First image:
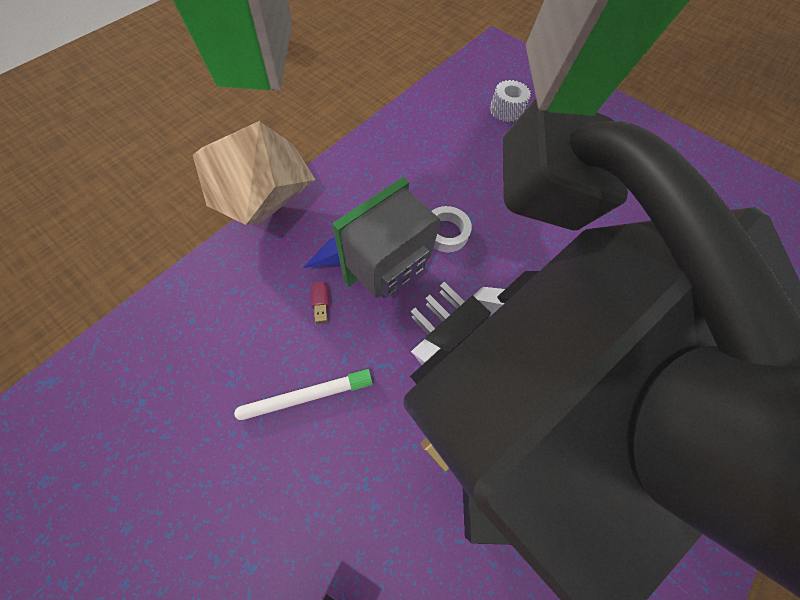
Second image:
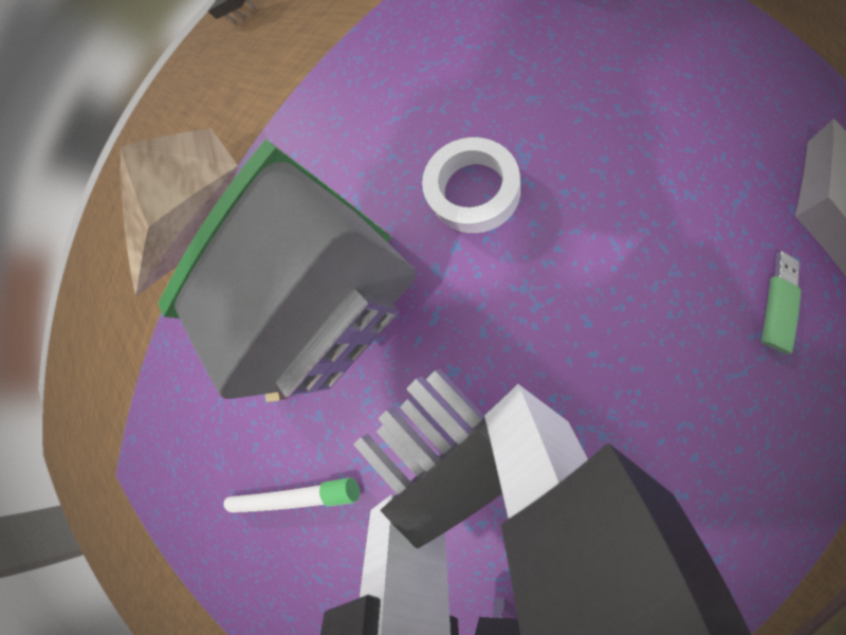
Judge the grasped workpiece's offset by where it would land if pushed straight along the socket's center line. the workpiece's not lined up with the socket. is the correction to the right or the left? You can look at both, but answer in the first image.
to the right

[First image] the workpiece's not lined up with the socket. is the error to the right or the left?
to the left

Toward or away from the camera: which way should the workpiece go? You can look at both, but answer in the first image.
Toward the camera

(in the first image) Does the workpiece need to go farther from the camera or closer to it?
Closer to the camera, by 3.4 mm.

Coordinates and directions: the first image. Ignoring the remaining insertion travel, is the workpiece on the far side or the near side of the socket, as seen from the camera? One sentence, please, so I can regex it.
It is on the far side.
